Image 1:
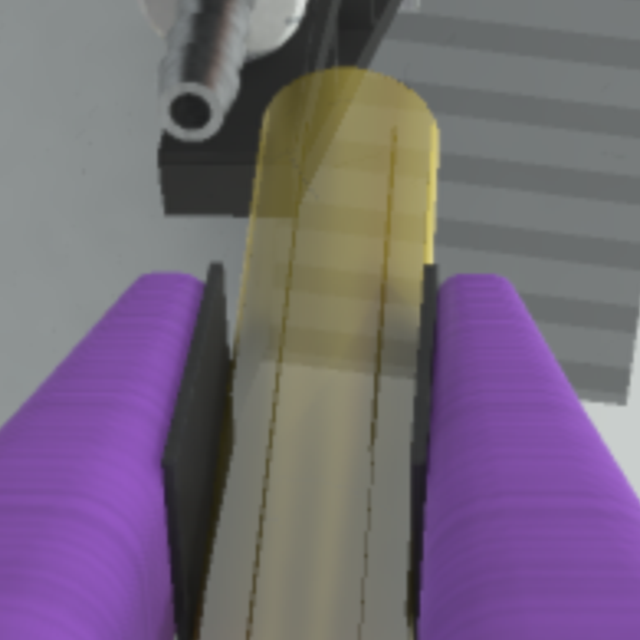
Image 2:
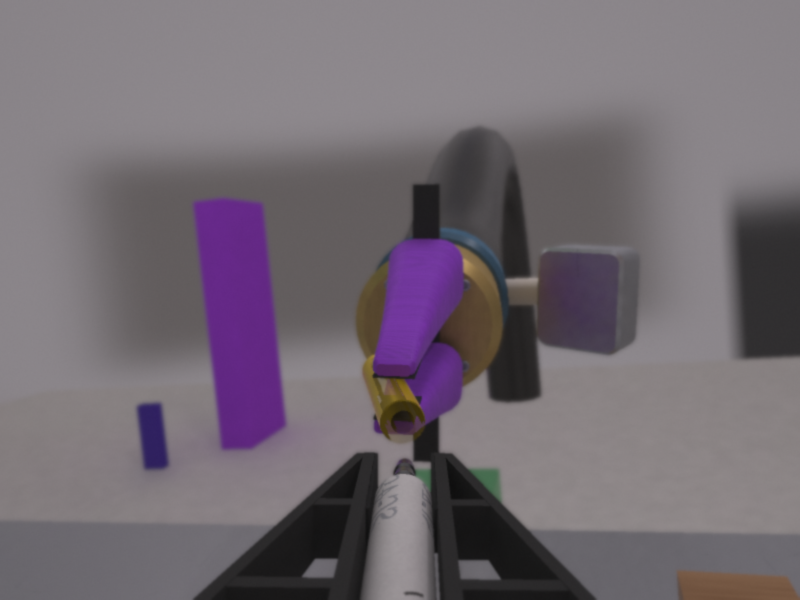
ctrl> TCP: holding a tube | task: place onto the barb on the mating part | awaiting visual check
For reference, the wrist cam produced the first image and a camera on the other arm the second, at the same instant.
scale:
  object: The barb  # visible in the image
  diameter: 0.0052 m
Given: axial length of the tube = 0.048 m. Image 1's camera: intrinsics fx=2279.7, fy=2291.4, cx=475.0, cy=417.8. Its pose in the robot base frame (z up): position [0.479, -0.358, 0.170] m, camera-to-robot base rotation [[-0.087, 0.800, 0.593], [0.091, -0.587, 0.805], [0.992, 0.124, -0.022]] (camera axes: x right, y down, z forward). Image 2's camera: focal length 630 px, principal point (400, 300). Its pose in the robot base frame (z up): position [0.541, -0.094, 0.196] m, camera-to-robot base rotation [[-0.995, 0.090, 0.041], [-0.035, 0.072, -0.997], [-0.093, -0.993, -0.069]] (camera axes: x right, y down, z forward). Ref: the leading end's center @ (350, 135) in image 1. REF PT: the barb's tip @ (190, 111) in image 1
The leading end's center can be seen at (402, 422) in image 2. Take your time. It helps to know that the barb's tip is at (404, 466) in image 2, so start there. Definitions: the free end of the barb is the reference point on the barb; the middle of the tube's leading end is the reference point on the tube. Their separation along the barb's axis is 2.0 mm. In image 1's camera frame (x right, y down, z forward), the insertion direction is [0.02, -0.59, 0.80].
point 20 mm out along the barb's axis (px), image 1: (147, 292)
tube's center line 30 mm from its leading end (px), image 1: (315, 509)
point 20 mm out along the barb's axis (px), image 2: (406, 435)
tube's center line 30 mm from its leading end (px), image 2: (386, 386)
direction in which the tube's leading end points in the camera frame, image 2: [0.15, 0.14, -0.98]
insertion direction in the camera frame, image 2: [-0.03, 0.15, -0.99]
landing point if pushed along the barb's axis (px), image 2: (402, 425)
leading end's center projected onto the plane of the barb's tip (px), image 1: (352, 119)
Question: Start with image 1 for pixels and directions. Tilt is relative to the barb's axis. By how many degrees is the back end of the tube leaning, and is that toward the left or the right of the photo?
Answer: 1.7°, toward the right.
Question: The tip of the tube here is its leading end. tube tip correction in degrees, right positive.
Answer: 1.7
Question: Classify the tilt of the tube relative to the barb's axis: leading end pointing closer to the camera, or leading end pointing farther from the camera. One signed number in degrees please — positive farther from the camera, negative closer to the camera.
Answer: -9.9
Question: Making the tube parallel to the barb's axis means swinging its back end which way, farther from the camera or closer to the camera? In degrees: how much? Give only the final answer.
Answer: closer, 9.9°
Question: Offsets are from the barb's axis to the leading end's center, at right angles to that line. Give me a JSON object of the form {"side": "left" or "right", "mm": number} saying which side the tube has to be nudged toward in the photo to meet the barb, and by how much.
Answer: {"side": "left", "mm": 9.8}
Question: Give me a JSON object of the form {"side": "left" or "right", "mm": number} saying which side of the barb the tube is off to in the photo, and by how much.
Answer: {"side": "right", "mm": 9.8}
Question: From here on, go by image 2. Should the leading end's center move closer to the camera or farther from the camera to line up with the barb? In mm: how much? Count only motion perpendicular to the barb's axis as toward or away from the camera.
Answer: farther, 9.9 mm
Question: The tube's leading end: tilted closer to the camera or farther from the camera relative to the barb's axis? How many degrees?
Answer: closer, 1.0°
